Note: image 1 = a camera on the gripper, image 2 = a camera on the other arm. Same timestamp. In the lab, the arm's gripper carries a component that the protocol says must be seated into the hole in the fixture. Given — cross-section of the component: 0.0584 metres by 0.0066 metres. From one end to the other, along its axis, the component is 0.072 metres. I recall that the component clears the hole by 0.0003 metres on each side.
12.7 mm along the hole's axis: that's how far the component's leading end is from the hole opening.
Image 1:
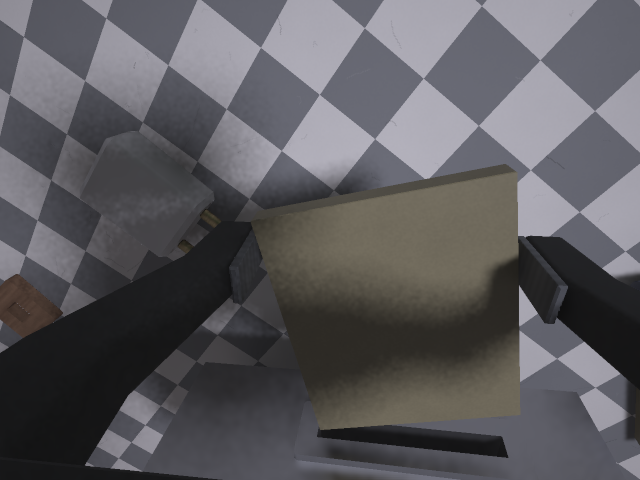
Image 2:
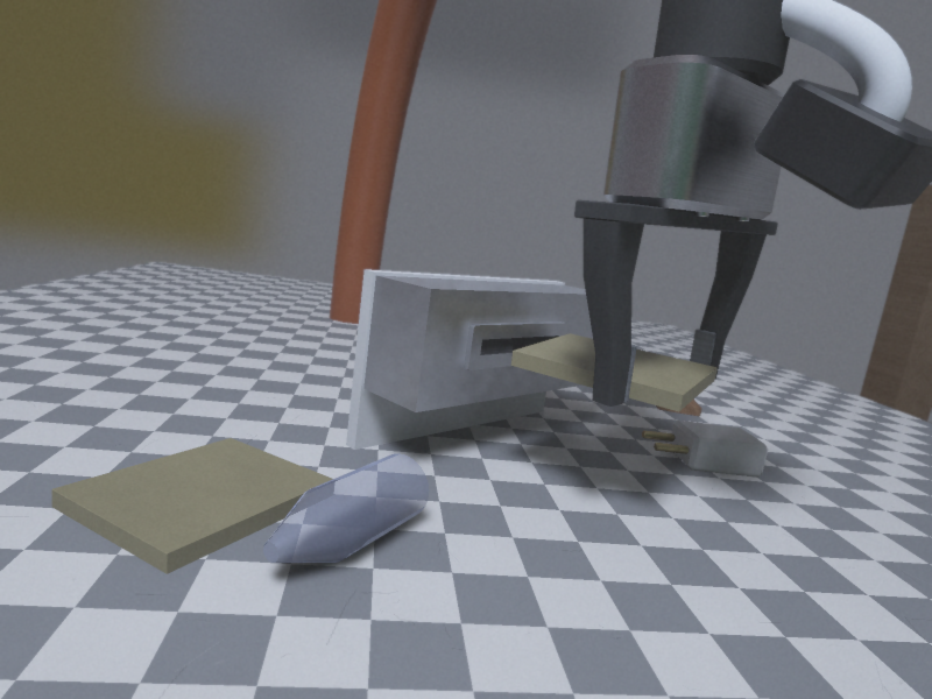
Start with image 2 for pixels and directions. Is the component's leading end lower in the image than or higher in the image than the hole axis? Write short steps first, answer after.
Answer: Leading end at x=542, y=348, hole at x=522, y=344
Gap along the axis ≈ 12.7 mm
Pushed straight in, it lands at x=521, y=341
Its miss has a component of 2.5 px up in the image
Scale that way ≈ 2.08 px/mm
Offset = 2.5 / 2.08 = 1.2 mm
So: higher
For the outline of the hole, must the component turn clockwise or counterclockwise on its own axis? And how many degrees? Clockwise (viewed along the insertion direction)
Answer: clockwise, 3 degrees
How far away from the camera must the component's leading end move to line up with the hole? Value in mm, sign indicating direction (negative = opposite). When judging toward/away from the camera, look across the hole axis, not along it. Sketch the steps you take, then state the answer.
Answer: Image 2: leading end at x=542, y=348, hole at x=522, y=344
Image 1: leading end at x=414, y=413, hole at x=408, y=436
Let g be the gap along the axis, d the offset away from image 2's camera, and s the offset downward in image 2
s ≈ -1.2 mm
In image 2 it looks 9.5 mm out along the axis: 0.8 g + 0.6 d = 9.5
In image 1 it looks 1.1 mm across the axis (right is positive): -1.0 d + 0.09 s = 1.1
Solving: g = 12.8 mm, d = -1.2 mm
So: 1.2
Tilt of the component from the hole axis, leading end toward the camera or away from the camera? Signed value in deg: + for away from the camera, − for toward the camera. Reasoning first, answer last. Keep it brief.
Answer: If it were straight, the component would be seen about 55° from end-on
It's seen about 66° from end-on
Its back end leans 66 - 55 = 11° away from the camera, so its leading end points toward the camera
So: -11
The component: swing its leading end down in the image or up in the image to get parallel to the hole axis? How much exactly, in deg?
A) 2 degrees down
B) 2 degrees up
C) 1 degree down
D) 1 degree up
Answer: B
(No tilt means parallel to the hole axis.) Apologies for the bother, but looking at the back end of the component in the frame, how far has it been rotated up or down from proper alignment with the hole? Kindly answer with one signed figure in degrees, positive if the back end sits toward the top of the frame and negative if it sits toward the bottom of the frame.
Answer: +2°
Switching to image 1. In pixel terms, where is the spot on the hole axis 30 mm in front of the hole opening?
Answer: x=414, y=368
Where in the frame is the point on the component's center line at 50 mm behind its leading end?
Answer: x=389, y=275
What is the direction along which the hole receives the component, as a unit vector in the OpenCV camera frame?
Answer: [0.05, 0.89, 0.45]
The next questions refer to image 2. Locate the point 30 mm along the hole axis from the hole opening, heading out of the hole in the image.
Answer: x=573, y=359
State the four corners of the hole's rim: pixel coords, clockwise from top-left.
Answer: x=482, y=339, x=558, y=335, x=556, y=349, x=480, y=355
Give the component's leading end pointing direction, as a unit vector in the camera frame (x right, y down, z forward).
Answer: [-0.82, -0.22, 0.52]
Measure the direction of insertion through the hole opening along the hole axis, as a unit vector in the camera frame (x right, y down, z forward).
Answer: [-0.71, -0.23, 0.66]
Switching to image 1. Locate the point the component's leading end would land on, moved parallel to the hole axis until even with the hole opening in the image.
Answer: x=411, y=441
